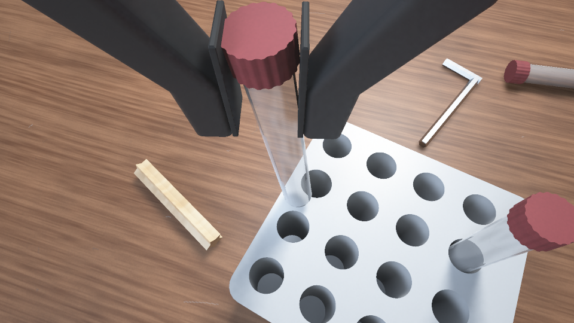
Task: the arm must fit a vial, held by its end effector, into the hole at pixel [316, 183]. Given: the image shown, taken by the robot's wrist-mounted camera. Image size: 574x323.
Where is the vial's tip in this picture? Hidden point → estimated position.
(298, 194)
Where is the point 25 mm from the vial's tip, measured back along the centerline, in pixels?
(292, 172)
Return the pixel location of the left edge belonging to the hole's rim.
(301, 181)
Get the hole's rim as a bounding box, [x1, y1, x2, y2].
[301, 169, 331, 197]
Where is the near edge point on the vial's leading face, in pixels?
(296, 206)
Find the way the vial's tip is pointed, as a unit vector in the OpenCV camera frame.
[0.11, 0.43, 0.90]
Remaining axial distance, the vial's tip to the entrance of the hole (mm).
4.0 mm
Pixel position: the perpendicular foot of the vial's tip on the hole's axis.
(317, 179)
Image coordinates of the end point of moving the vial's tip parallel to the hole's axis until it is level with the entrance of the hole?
(297, 198)
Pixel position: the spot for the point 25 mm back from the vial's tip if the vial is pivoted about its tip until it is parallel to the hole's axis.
(299, 170)
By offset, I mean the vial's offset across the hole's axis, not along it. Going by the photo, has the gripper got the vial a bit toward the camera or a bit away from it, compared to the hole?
A bit toward the camera, 8.5 mm.
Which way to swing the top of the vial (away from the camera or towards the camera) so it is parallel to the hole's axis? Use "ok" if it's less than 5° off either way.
ok
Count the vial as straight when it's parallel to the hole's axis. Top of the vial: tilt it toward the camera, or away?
Away
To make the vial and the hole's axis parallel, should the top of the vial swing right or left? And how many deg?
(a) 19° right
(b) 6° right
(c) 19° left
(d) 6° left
b
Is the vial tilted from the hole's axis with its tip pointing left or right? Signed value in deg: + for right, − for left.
+6
